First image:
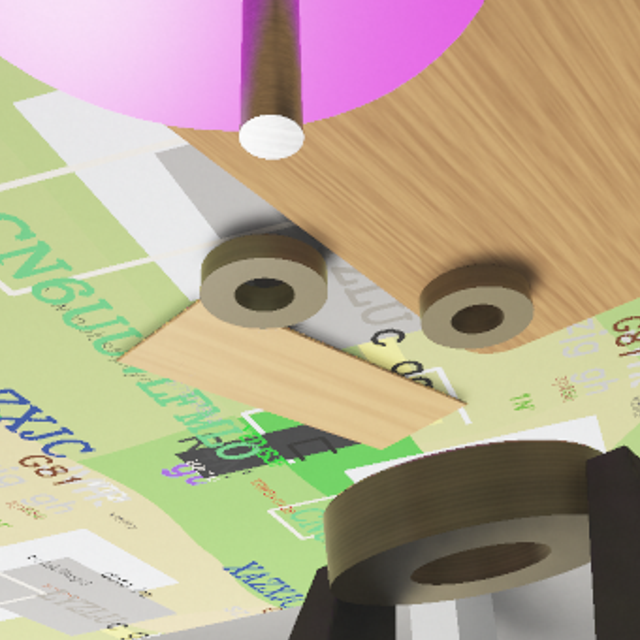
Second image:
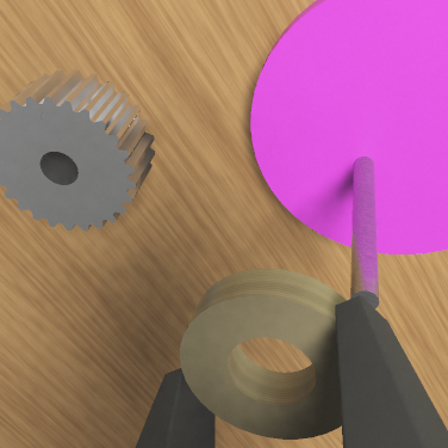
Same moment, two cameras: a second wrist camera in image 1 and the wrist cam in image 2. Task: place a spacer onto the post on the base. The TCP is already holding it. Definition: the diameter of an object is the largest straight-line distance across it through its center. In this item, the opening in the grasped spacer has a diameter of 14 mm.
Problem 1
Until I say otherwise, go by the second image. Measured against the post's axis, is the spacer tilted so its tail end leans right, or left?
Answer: left

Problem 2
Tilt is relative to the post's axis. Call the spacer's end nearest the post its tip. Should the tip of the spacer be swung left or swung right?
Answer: It should be swung left.

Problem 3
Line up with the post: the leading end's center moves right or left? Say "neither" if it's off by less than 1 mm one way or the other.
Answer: right

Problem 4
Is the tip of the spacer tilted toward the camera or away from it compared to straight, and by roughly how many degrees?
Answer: Away from the camera, 5°

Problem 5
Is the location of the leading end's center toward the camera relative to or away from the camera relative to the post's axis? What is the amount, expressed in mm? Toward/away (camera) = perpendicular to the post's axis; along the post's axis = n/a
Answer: toward, 20.9 mm

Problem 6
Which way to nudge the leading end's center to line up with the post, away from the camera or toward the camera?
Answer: away
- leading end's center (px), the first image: [468, 494]
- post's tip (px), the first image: [271, 137]
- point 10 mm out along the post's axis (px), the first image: [272, 212]
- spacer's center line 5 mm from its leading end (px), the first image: [477, 543]
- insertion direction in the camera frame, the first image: [-0.13, -0.80, 0.59]
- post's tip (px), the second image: [364, 301]
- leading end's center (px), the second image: [278, 340]
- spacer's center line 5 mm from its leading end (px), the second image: [273, 362]
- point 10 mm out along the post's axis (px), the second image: [364, 335]
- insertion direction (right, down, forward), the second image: [0.14, -0.53, 0.84]
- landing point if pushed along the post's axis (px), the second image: [296, 222]
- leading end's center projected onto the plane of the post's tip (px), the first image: [434, 242]
